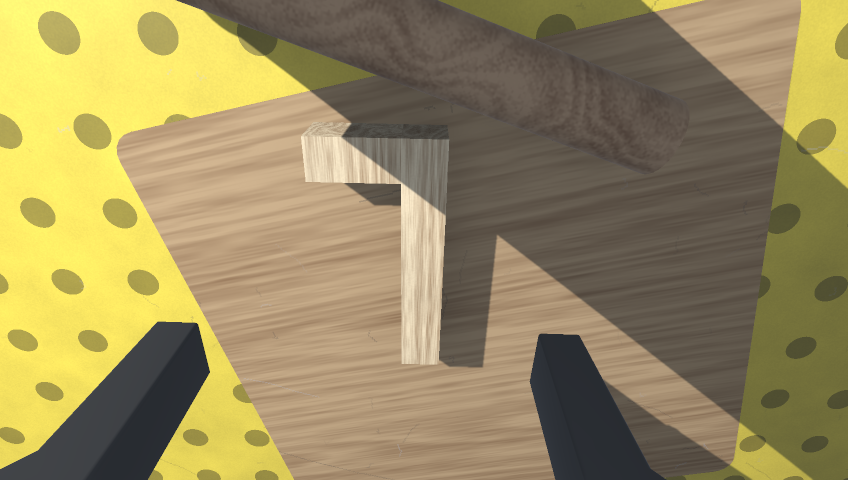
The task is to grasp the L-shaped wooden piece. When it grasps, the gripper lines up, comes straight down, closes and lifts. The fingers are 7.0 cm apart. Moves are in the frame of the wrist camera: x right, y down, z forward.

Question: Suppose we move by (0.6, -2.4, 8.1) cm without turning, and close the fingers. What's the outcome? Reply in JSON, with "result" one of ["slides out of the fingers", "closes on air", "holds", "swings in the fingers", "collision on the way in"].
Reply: {"result": "holds"}

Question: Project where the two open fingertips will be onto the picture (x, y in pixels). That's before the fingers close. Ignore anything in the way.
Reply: (317, 238) and (498, 244)

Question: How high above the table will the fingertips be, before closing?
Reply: 1.7 cm

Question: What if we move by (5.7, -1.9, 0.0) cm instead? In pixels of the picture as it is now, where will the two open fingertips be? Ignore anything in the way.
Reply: (472, 257) and (800, 268)

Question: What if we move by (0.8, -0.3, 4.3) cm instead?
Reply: (297, 307) and (526, 314)

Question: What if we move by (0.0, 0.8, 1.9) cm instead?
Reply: (240, 362) and (516, 371)

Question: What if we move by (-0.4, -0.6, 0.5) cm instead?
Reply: (196, 318) and (510, 328)

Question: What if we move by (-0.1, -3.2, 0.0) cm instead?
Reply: (200, 195) and (530, 206)

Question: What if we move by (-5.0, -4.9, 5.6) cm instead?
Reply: (135, 163) and (345, 170)

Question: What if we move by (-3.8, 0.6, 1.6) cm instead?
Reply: (78, 359) and (363, 367)
